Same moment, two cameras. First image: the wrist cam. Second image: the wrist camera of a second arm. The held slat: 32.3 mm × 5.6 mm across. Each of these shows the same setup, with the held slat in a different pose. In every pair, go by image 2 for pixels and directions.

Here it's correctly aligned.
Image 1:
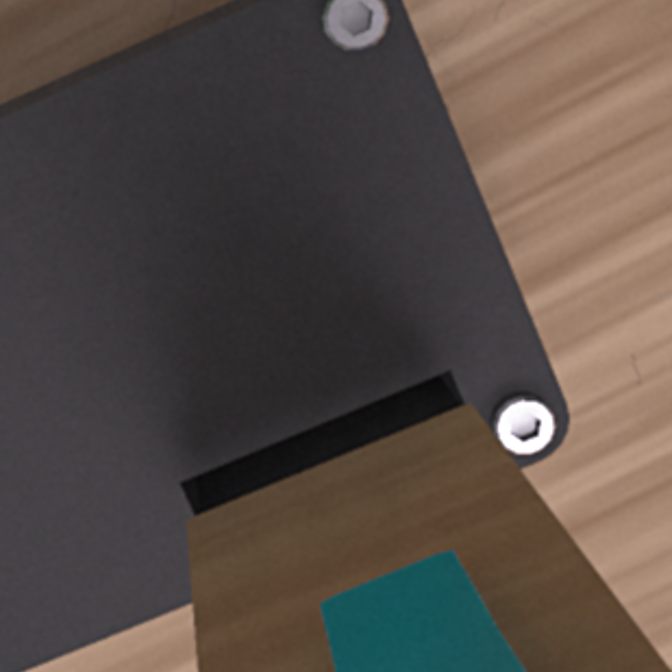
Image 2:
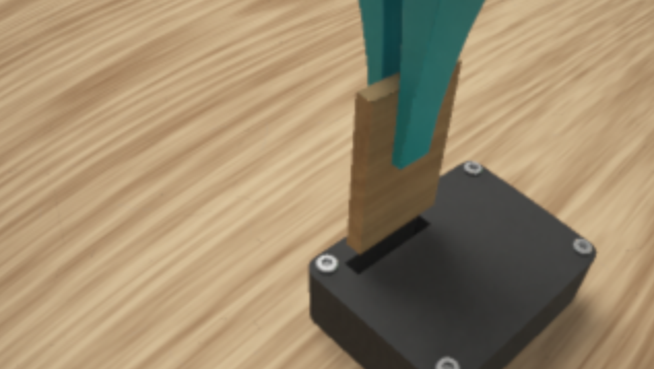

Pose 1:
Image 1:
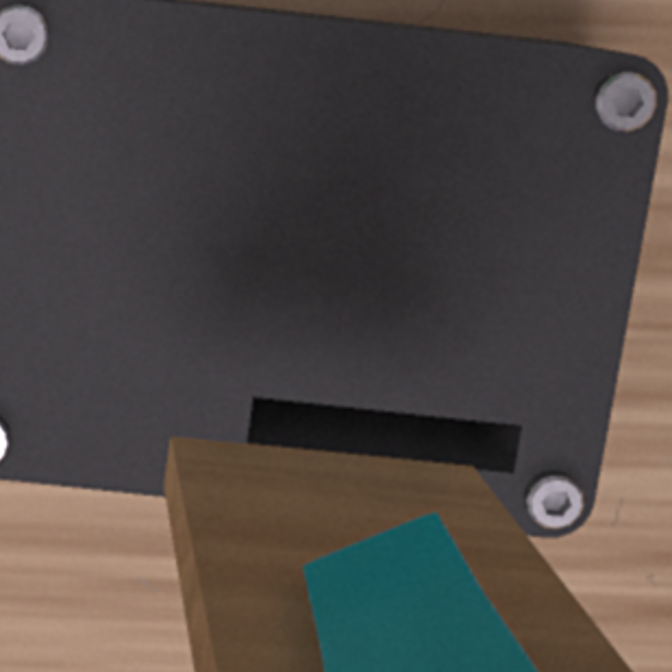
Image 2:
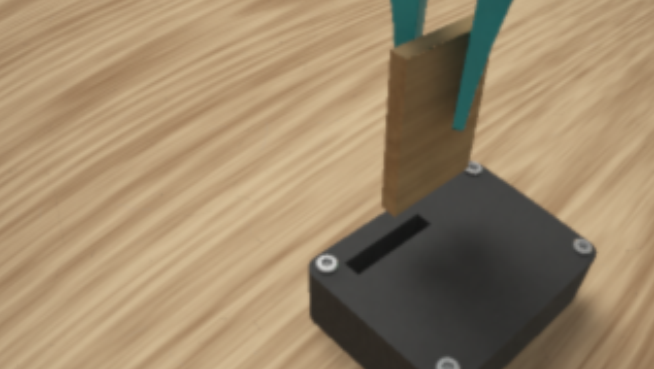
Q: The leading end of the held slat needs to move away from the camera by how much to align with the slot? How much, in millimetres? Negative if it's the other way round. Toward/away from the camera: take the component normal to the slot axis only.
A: -7.5
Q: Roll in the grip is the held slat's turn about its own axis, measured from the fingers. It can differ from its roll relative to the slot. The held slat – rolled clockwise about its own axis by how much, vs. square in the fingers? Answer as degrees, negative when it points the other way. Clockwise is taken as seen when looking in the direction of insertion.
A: +31
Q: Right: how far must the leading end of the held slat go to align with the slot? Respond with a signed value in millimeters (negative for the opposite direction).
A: -8.5
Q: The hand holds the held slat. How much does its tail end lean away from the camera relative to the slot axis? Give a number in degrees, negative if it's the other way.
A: -3
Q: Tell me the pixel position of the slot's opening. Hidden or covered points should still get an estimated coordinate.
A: x=389, y=242

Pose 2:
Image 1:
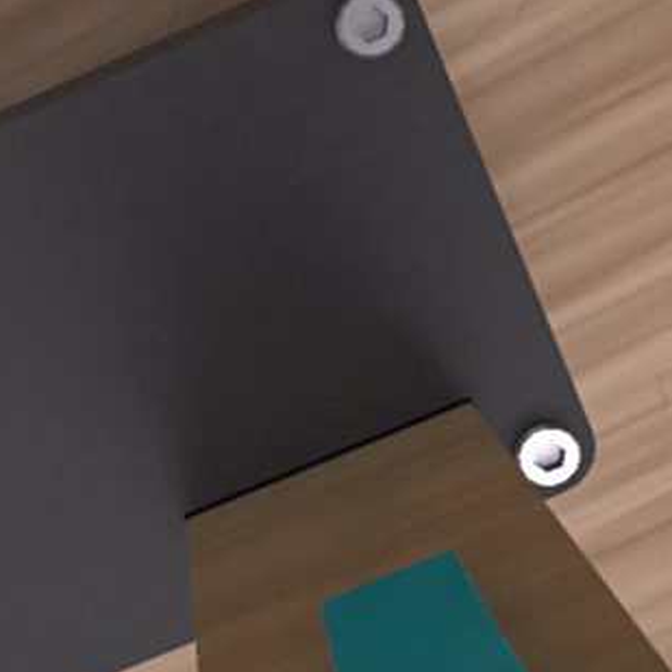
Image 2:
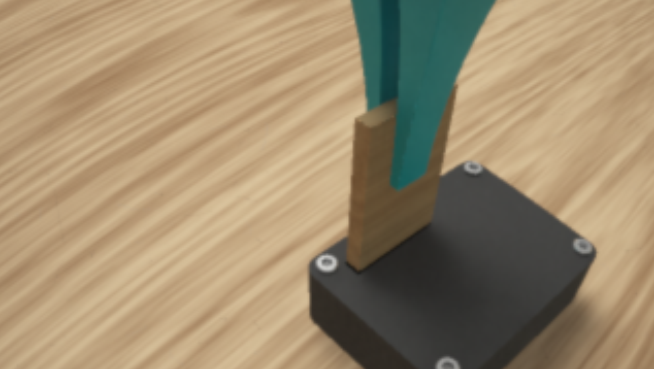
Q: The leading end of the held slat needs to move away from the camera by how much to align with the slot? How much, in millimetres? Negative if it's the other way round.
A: +0.2
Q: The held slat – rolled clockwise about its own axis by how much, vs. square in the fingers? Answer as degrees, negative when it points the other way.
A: 0
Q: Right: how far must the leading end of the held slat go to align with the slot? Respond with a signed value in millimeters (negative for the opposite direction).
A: -0.2
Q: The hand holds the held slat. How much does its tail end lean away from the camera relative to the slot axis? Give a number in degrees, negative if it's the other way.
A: 0
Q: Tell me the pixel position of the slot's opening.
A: x=389, y=242
